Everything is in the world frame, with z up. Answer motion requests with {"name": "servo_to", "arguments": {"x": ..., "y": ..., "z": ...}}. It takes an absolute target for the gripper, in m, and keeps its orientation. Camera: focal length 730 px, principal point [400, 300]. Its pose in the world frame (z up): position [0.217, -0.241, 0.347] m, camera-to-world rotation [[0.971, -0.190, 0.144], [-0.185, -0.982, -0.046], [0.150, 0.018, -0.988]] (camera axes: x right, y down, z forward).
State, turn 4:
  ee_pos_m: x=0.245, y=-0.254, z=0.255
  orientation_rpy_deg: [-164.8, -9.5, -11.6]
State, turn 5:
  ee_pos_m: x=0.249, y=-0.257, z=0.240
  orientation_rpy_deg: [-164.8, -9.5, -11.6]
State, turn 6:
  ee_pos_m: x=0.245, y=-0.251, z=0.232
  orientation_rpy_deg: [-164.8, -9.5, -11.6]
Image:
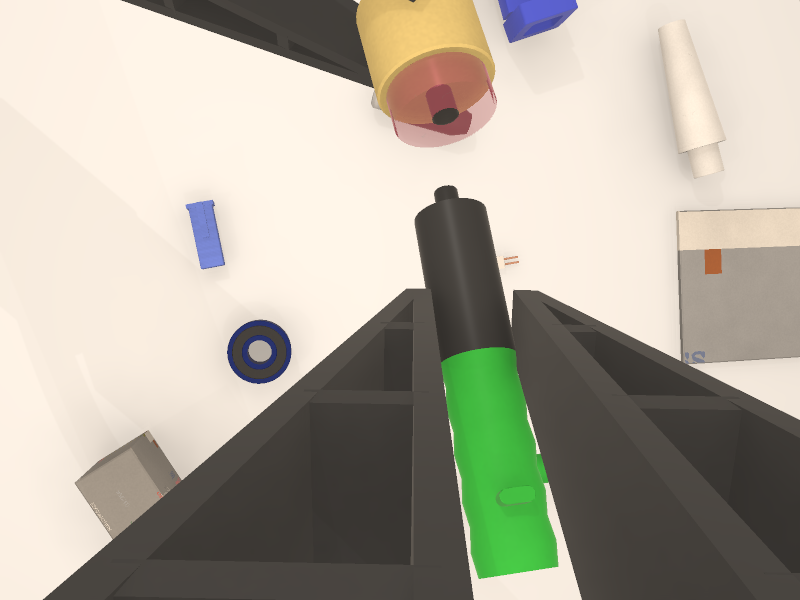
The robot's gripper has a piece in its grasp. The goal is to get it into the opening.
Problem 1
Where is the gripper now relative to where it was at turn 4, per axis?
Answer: x=0.000, y=0.003, z=-0.023

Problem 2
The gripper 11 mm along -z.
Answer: {"name": "servo_to", "arguments": {"x": 0.245, "y": -0.251, "z": 0.221}}

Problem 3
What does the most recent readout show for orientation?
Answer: [-164.8, -9.5, -11.6]

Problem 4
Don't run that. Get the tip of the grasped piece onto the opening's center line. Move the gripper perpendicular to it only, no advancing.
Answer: {"name": "servo_to", "arguments": {"x": 0.247, "y": -0.249, "z": 0.238}}
